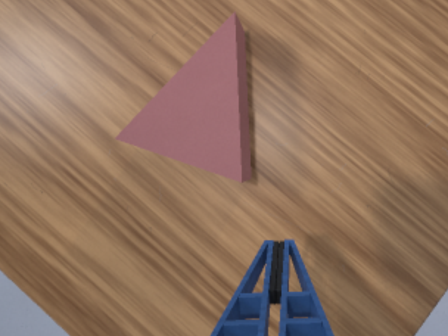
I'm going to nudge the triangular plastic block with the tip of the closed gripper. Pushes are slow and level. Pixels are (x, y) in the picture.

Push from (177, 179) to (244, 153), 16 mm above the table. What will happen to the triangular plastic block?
It slides, and turns counterclockwise by about 25° (seen from above).
